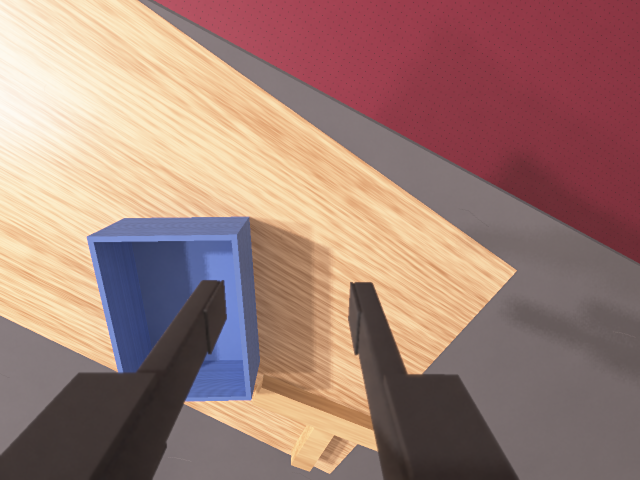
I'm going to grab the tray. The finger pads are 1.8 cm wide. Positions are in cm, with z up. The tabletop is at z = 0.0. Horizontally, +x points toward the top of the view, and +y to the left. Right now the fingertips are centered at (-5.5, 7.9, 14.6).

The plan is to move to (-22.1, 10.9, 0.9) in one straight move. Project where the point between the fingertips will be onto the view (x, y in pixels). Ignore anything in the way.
(271, 387)

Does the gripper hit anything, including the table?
Yes
